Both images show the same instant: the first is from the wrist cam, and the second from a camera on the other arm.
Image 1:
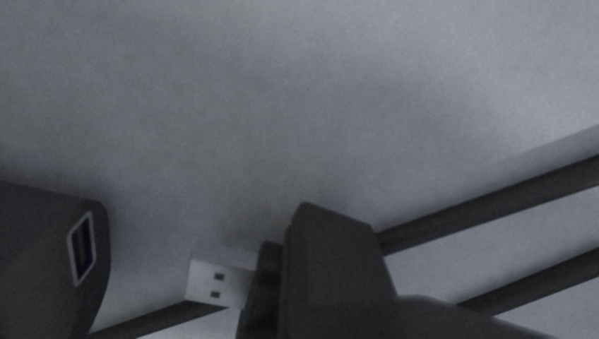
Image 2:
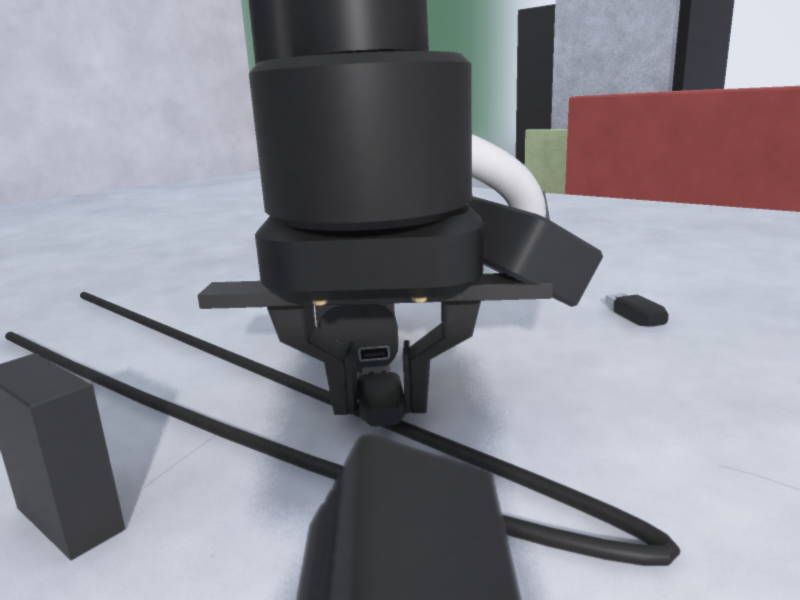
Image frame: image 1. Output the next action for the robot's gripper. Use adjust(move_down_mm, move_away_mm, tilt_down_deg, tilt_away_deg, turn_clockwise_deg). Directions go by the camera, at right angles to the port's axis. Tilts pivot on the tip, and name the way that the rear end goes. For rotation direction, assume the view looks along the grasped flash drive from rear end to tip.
adjust(-0.1, -0.1, 0, 0, 0)
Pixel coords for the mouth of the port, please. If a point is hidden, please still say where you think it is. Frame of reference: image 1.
(82, 249)
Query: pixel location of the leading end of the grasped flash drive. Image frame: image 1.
(190, 270)
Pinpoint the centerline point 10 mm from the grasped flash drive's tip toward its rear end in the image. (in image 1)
(242, 280)
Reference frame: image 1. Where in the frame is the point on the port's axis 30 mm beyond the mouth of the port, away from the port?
(245, 280)
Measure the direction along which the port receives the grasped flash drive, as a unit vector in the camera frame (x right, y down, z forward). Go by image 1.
[-0.96, -0.24, -0.13]
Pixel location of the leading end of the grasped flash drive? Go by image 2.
(376, 371)
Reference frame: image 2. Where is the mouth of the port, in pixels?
(374, 353)
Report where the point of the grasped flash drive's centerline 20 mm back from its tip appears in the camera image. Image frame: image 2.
(380, 392)
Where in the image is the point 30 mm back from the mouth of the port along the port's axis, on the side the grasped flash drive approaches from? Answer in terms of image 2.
(379, 382)
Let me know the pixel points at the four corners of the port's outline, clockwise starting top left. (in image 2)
(360, 349), (387, 347), (388, 357), (361, 359)
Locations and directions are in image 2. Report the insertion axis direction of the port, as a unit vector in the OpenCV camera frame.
[-0.10, -0.31, 0.95]
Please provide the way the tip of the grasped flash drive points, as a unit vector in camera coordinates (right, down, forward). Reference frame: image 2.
[-0.10, -0.31, 0.95]
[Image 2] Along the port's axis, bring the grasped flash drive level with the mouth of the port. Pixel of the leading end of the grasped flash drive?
(373, 353)
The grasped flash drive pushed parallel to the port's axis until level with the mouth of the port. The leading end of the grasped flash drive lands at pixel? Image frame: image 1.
(82, 250)
